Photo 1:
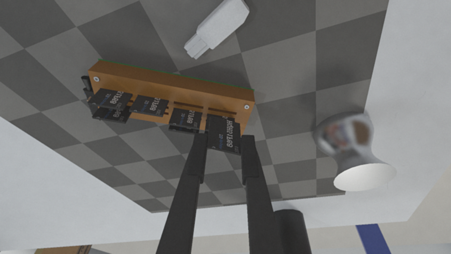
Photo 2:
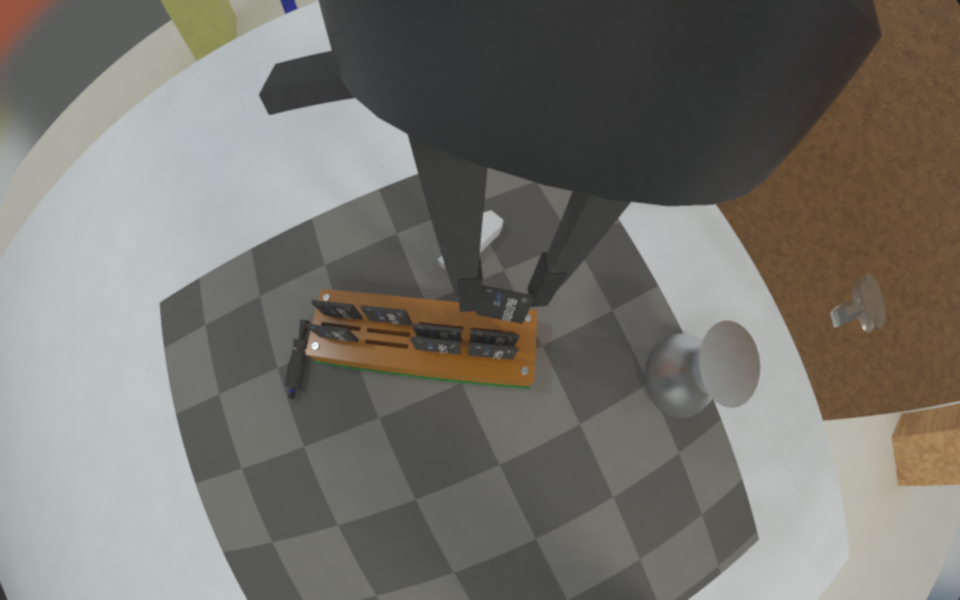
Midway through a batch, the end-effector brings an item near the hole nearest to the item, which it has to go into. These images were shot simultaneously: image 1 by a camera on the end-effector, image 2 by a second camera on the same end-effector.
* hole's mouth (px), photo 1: x=222, y=111
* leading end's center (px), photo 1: x=225, y=120
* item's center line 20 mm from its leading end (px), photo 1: x=224, y=138
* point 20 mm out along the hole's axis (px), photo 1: x=221, y=127
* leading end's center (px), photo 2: x=499, y=317
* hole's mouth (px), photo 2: x=492, y=331
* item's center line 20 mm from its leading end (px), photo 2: x=503, y=302
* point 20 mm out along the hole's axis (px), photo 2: x=496, y=320
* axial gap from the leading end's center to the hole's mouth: 15.0 mm
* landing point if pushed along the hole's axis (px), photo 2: x=497, y=326
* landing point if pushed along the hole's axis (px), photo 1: x=225, y=108
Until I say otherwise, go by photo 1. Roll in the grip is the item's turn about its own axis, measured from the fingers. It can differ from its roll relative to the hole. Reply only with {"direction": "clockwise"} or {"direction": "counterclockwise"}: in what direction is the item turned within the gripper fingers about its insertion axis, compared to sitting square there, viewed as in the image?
{"direction": "clockwise"}
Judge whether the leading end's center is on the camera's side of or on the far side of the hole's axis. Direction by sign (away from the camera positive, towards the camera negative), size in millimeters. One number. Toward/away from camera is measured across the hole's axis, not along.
-2.8
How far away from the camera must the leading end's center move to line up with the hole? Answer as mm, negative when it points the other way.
2.8
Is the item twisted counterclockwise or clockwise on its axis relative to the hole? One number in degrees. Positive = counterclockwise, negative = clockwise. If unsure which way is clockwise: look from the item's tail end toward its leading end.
-6.1
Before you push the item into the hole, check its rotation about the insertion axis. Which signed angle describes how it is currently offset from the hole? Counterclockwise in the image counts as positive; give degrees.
-6.1°
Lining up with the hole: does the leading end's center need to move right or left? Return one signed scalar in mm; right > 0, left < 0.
-2.5
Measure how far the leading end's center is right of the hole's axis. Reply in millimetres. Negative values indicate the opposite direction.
2.5
